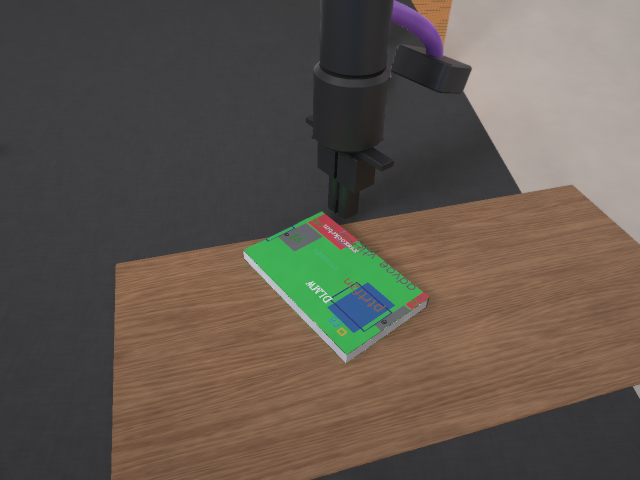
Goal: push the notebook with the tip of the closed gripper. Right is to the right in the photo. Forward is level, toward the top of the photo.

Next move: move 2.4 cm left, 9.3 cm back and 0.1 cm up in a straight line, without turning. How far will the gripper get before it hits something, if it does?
About 1.5 cm
